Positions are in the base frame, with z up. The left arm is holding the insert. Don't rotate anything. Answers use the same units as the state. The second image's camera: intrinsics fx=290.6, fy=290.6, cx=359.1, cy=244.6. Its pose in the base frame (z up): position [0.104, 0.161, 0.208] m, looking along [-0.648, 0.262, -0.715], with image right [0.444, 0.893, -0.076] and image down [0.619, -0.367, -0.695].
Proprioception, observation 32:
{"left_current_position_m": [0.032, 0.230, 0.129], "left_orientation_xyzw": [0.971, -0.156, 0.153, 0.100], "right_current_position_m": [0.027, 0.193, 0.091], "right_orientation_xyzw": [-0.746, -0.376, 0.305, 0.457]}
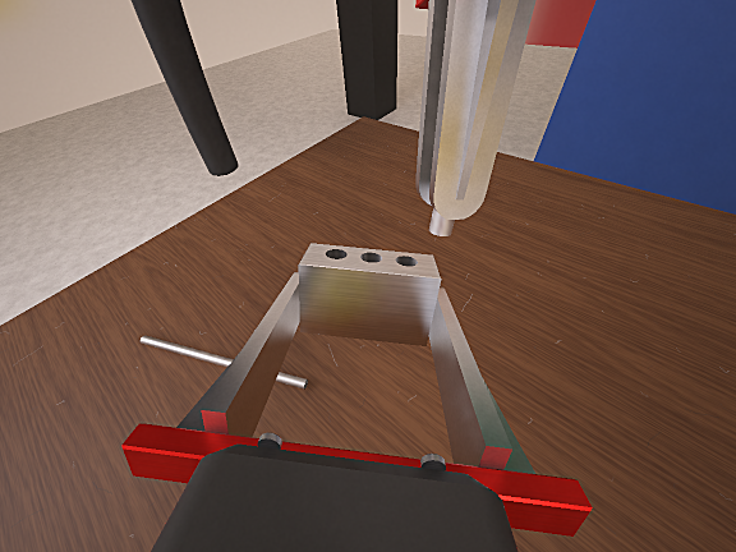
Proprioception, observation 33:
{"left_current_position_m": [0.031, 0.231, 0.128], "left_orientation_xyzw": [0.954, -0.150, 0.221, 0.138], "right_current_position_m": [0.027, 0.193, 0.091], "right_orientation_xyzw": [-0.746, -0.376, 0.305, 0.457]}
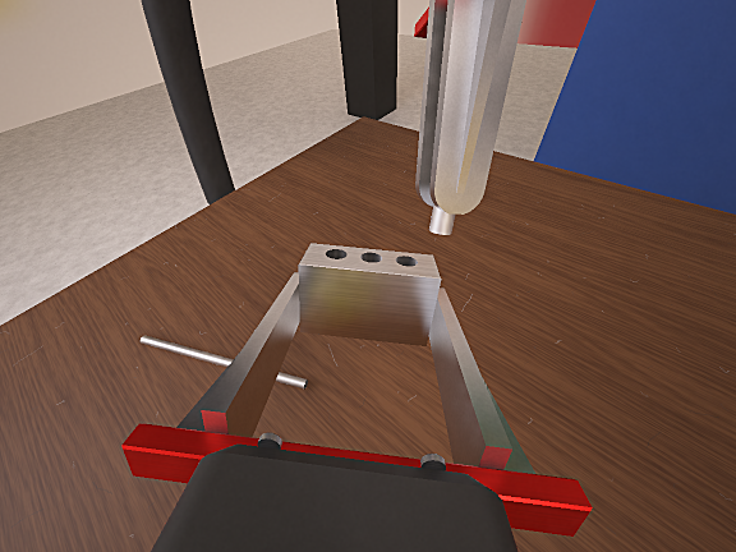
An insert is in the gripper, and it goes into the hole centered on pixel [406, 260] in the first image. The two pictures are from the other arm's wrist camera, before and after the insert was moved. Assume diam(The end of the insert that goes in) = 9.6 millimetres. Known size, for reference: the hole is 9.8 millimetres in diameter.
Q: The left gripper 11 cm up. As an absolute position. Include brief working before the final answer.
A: Now at [0.031, 0.231, 0.128]
Move by [0.000, 0.000, 0.110]
x: 0.031 + 0.000 = 0.031
y: 0.231 + 0.000 = 0.231
z: 0.128 + 0.110 = 0.238
So: [0.031, 0.231, 0.238]
